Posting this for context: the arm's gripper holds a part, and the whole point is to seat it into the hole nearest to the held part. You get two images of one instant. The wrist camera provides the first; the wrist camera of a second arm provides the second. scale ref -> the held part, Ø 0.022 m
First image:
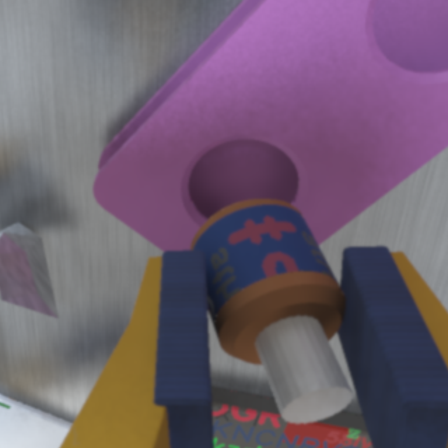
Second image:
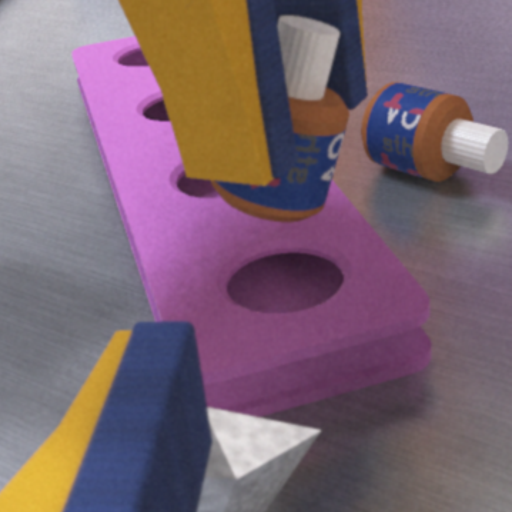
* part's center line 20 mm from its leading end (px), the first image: (282, 323)
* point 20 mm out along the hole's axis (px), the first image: (252, 248)
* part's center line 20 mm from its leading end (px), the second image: (290, 101)

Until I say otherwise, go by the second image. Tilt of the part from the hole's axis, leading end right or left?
left

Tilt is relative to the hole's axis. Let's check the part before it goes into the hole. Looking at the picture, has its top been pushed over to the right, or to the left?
Right

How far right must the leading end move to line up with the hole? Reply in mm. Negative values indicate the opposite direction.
2

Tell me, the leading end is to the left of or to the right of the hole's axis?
left

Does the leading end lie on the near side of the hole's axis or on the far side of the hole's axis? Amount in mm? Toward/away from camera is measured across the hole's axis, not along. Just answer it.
0 mm

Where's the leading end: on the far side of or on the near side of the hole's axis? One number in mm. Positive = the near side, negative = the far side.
0
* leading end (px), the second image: (265, 200)
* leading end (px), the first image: (244, 232)
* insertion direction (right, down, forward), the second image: [0.11, 0.89, 0.44]
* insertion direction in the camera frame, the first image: [0.10, -0.49, 0.87]
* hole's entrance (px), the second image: (284, 273)

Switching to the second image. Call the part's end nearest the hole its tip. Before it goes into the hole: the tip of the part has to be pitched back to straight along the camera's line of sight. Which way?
Away from the lens
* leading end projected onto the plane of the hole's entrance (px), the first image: (237, 184)
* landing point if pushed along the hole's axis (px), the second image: (274, 275)
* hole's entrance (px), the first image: (243, 190)
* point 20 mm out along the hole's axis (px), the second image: (273, 183)

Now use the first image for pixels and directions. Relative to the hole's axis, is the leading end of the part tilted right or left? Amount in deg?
12° left

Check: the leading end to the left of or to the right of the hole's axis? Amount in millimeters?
1 mm left

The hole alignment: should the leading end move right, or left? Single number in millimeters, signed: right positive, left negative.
1
